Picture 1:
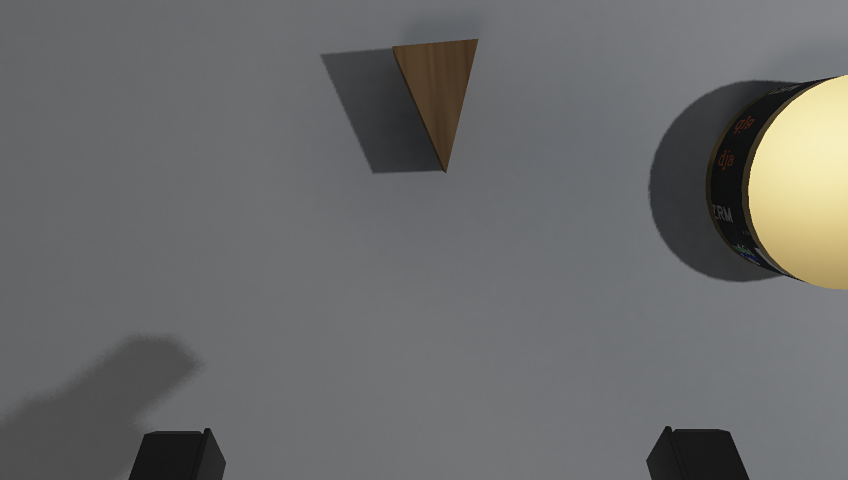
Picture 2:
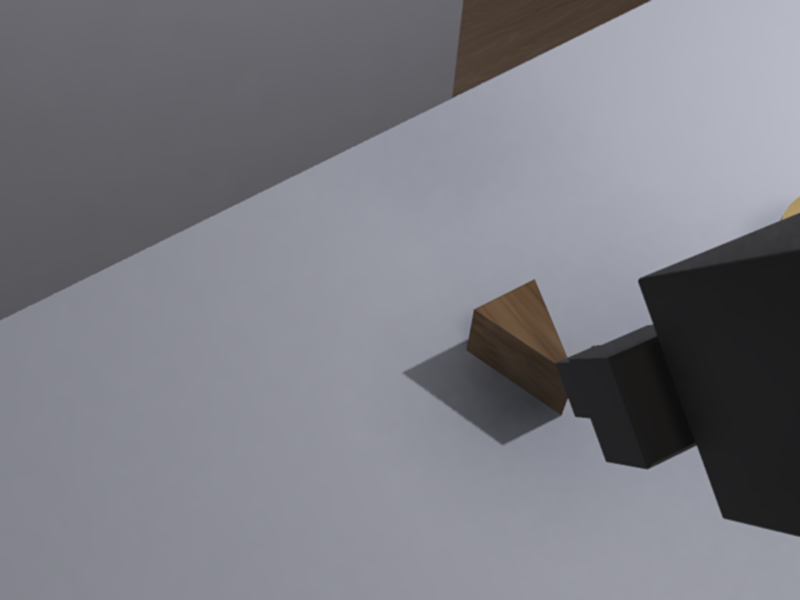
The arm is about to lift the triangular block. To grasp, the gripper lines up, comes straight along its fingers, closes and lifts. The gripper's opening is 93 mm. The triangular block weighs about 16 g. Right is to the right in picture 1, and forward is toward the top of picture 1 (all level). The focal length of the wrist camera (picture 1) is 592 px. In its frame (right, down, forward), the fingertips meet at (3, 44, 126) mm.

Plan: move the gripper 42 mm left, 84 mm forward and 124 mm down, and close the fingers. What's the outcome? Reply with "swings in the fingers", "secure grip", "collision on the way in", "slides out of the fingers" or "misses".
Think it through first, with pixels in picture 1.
Open fingertips: (204, 94) and (438, 95)
Their height above the table: 24 mm
Way in: a finger hits the triangular block at (441, 131).
Answer: collision on the way in

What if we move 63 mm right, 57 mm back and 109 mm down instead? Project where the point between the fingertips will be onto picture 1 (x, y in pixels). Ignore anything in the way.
(579, 443)

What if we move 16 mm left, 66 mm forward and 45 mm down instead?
(375, 134)
